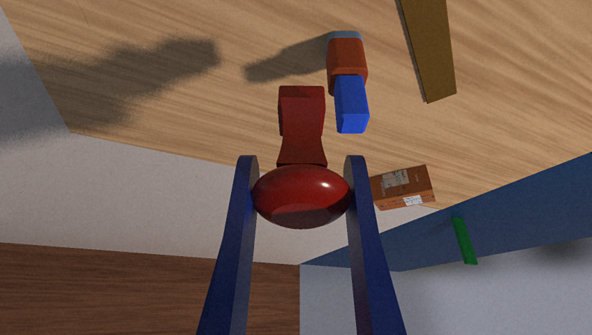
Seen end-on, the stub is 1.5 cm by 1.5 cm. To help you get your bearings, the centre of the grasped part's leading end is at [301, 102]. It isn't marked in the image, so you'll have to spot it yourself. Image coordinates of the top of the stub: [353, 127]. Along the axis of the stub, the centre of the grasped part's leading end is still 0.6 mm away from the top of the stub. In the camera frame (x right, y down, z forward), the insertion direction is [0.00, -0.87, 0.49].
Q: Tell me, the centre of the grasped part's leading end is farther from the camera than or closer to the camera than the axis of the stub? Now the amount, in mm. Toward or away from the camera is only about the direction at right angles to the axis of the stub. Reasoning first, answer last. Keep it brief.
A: Leading end at [301, 102], stub at [353, 127]
Gap along the axis ≈ 0.6 mm
Pushed straight on, it lands at [301, 101]
Its miss has a component of 30.1 px closer to the camera
Scale that way ≈ 1.42 px/mm
Offset = 30.1 / 1.42 = 21.2 mm
Final answer: 21.2 mm closer

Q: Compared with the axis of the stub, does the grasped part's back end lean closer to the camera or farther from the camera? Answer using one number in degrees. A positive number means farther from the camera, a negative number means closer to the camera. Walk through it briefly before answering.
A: If it were straight, the grasped part would be seen about 45° from end-on
It's seen about 43° from end-on
Its back end leans 45 - 43 = 2° closer to the camera, so its leading end points farther from the camera
Final answer: -2

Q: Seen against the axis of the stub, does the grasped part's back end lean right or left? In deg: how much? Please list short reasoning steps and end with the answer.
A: Leading end at [301, 102]
50 mm back along its center line: [301, 205]
If it were straight, that would be at [301, 207]
The difference has a component of 0.6 px right
At about 2.85 px/mm, that's 0.6 / 2.85 = 0.2 mm
Its back end leans asin(0.2 / 50) = 0° that way
Final answer: 0 degrees

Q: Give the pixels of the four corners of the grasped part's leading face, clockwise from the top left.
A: [278, 84], [324, 85], [320, 118], [280, 117]

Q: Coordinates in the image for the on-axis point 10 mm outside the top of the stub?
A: [355, 142]

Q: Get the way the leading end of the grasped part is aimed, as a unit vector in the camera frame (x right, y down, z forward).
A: [0.00, -0.85, 0.52]

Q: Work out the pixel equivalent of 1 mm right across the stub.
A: 2.0

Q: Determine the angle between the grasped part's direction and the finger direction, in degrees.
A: 0

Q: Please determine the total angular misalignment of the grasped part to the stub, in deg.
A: 2
